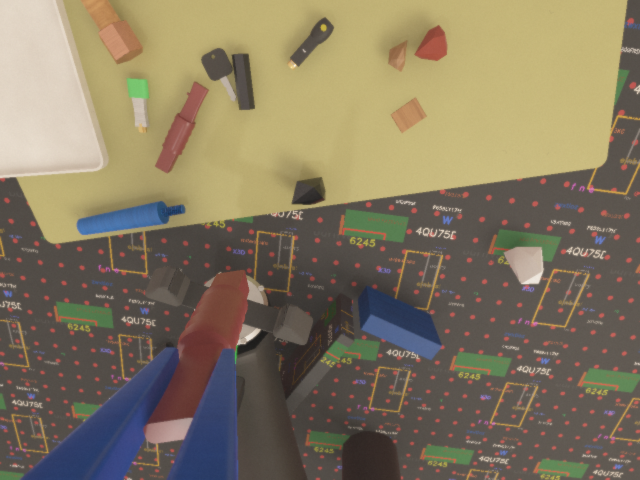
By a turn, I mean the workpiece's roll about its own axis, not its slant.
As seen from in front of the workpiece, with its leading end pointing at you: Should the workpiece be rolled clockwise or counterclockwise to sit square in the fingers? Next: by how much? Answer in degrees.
counterclockwise, 9 degrees
